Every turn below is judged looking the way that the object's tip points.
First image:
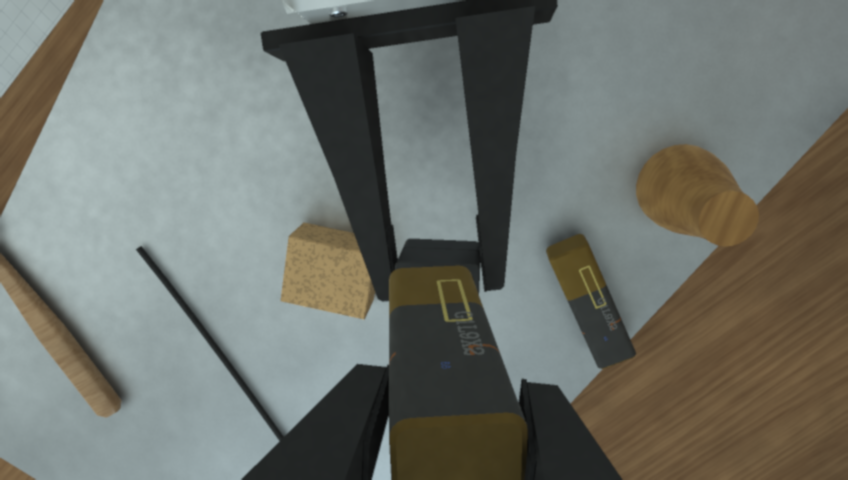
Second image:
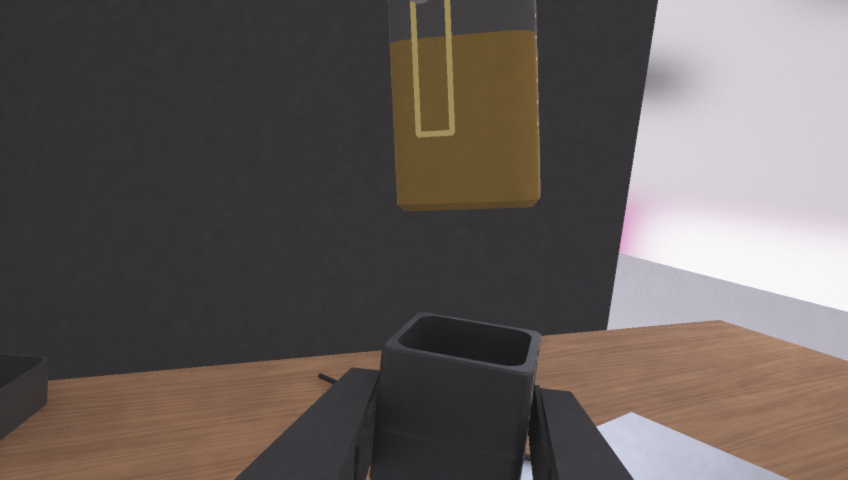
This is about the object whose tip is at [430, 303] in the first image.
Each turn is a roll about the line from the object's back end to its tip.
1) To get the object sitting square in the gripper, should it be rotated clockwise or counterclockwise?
clockwise
